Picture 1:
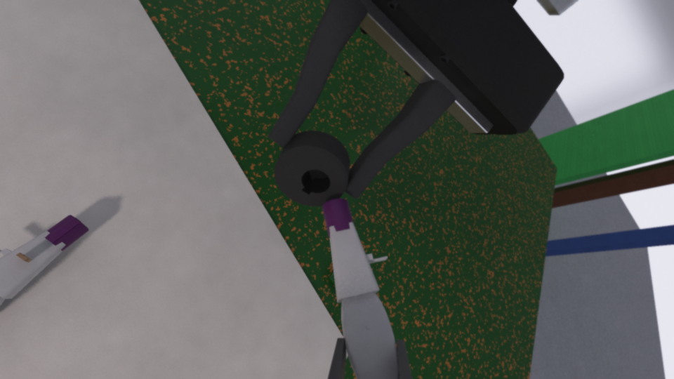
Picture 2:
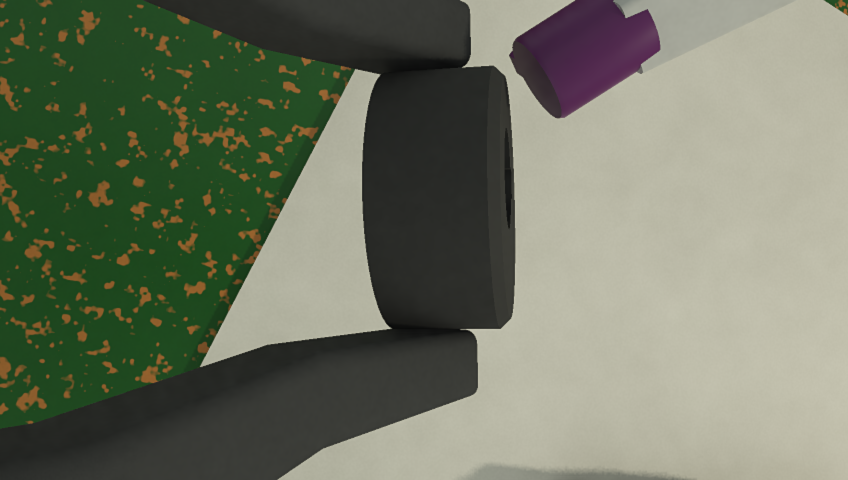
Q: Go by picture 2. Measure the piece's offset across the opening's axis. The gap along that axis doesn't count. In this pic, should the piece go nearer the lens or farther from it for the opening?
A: Nearer

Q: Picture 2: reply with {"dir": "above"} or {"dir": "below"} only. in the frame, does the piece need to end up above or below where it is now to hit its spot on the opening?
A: {"dir": "below"}

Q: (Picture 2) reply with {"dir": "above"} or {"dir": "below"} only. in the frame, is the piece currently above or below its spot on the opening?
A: {"dir": "above"}

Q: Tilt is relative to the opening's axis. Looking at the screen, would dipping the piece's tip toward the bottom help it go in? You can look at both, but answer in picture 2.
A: No

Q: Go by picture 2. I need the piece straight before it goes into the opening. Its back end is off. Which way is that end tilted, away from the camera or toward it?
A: Away from the camera.
